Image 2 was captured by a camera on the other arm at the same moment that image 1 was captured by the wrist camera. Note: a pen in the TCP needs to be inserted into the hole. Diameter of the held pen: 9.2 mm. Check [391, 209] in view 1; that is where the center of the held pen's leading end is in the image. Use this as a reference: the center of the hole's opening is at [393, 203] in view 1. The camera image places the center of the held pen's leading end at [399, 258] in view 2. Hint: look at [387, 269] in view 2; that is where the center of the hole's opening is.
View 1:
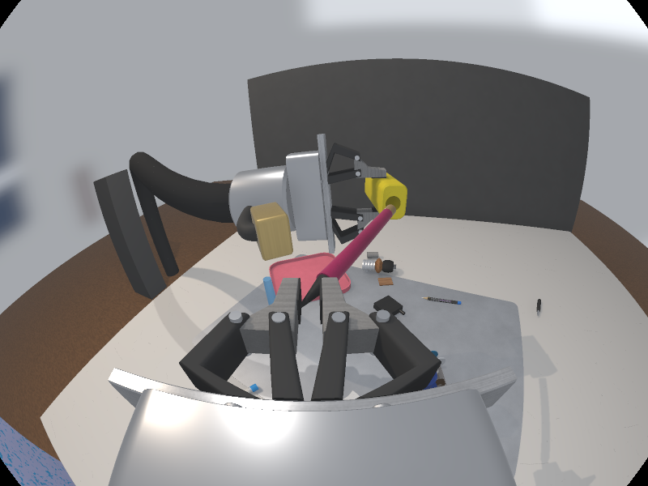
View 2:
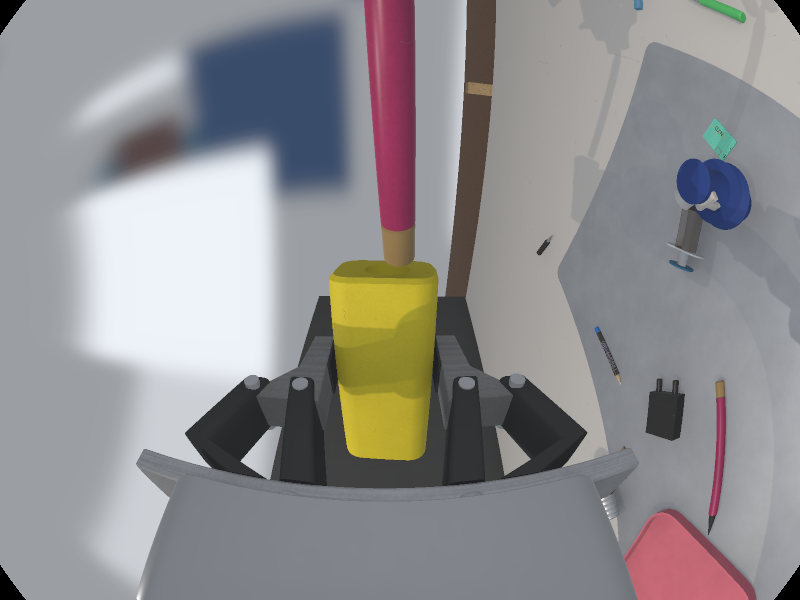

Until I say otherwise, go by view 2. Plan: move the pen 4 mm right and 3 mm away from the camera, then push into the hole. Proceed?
Not yet. That move goes the wrong way. Tilt the pen's back end 2.6° right and 31.3° away from the camera, pivoting on its leading end. Move the pen 4 mm left and 3 mm away from the camera. Then push it straight in.
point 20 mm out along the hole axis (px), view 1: [400, 211]
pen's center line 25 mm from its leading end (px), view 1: [383, 218]
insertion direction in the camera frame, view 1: [-0.03, -0.46, 0.89]
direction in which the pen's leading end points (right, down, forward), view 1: [0.49, -0.40, 0.77]
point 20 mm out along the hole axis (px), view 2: [387, 204]
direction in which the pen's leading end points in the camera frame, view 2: [0.03, 0.61, 0.79]
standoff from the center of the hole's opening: 4 mm
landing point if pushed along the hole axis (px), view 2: [399, 271]
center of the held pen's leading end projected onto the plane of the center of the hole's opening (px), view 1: [389, 207]

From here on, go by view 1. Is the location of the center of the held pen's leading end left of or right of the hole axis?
left
